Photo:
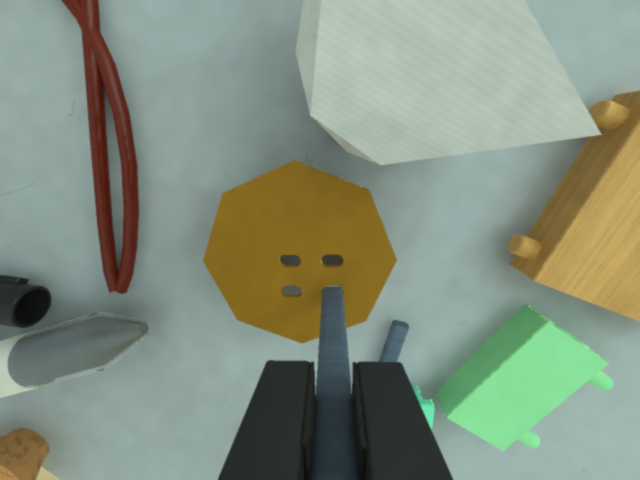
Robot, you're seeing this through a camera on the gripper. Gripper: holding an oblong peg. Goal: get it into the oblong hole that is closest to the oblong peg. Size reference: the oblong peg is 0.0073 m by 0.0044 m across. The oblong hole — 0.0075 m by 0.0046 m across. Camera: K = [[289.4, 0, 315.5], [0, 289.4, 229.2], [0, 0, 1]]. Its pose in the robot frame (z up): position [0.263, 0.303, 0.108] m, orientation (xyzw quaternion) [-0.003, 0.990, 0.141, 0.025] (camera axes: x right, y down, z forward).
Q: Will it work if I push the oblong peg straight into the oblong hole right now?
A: Yes. It's lined up and straight, so push it straight in.
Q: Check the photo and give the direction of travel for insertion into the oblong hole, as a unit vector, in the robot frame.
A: [0.00, 0.00, -1.00]
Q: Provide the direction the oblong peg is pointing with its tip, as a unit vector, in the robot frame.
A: [0.00, 0.00, -1.00]
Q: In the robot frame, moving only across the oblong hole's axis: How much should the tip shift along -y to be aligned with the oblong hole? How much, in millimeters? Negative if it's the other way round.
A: 0.0
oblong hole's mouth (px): [332, 291]
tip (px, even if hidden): [332, 291]
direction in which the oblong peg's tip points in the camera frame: [0.05, -0.28, 0.96]
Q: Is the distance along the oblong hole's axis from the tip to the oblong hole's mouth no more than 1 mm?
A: yes
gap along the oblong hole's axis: 0.1 mm
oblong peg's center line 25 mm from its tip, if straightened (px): [333, 338]
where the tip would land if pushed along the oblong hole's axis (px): [332, 291]
